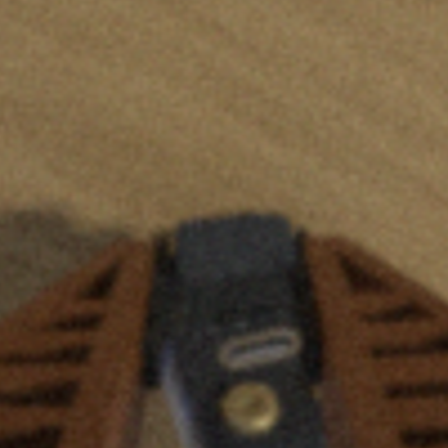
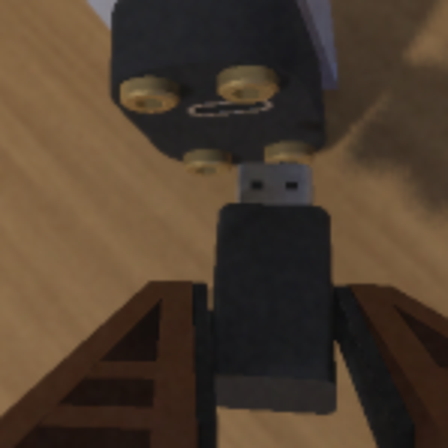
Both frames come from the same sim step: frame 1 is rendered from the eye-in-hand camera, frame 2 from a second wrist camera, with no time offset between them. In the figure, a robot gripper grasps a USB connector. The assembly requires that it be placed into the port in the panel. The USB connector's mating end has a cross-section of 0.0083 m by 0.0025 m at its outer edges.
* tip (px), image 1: (219, 318)
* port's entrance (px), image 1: (259, 349)
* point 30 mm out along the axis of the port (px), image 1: (253, 178)
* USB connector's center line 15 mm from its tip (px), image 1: (228, 279)
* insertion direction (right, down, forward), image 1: [0.04, 0.80, 0.60]
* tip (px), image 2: (274, 168)
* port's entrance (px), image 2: (229, 107)
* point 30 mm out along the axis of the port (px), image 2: (242, 388)
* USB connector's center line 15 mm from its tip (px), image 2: (273, 288)
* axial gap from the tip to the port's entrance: 7.6 mm
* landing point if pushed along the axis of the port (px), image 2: (270, 104)
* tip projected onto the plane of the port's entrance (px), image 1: (222, 356)
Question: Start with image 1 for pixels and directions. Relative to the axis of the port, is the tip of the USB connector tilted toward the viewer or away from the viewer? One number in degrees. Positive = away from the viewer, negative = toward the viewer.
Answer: +22
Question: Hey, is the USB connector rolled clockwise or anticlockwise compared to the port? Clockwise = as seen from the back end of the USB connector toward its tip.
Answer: clockwise
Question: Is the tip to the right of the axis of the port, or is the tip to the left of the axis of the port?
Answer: left
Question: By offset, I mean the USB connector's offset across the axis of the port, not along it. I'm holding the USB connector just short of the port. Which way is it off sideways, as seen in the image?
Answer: Left.
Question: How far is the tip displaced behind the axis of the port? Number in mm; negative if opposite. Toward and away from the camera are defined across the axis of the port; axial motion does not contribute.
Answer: -0.8
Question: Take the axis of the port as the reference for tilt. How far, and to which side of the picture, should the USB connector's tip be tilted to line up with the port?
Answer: 5° to the right
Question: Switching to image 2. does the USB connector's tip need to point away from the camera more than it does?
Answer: no
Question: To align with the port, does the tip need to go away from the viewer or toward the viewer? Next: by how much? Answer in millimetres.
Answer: 0.5 mm away
